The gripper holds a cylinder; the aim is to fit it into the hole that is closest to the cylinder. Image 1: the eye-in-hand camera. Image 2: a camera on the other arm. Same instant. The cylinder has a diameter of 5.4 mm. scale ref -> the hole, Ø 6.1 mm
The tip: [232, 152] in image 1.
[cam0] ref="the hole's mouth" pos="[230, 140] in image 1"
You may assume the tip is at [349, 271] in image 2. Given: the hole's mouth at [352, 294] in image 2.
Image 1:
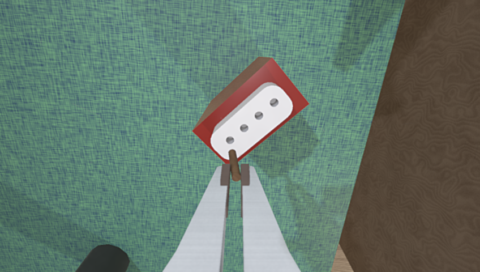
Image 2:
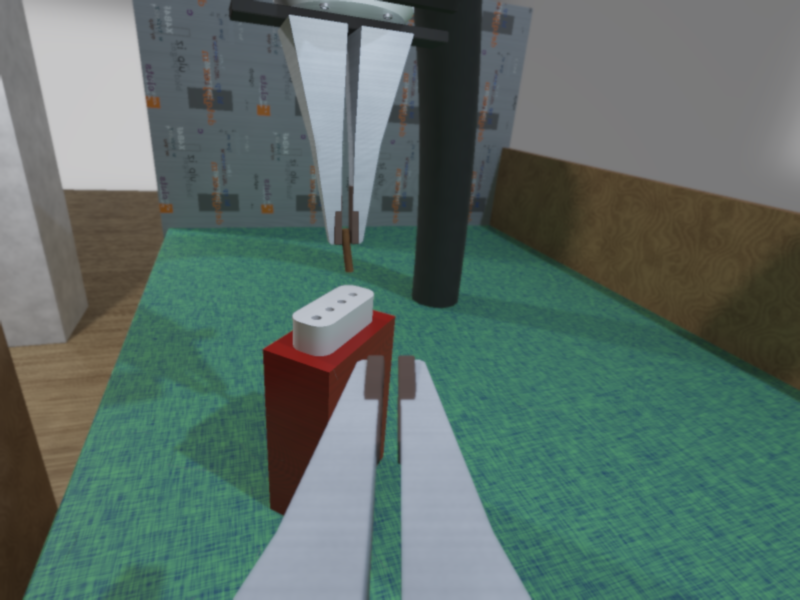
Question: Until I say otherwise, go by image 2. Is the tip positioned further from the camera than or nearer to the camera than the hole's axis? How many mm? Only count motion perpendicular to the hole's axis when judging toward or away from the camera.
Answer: Further, 2 mm

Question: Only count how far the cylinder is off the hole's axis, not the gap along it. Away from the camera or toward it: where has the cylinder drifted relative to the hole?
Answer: Away from it

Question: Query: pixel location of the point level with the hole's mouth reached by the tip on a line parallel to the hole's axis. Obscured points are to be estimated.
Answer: [348, 292]

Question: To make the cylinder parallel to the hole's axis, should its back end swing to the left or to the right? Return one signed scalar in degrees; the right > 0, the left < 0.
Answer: 9

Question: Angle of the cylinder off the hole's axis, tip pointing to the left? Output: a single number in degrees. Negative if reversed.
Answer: -9

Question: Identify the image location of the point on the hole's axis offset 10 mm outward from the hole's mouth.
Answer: [353, 280]

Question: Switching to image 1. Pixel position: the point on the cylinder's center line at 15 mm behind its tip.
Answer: [234, 165]

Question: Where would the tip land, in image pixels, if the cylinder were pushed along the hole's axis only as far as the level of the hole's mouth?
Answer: [232, 144]

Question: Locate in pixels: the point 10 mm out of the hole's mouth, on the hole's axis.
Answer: [229, 145]

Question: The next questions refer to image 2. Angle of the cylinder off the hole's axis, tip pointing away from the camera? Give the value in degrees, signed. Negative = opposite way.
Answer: -5

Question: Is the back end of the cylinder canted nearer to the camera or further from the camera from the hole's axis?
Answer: Further

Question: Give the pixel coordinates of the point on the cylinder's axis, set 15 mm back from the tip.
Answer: [346, 249]
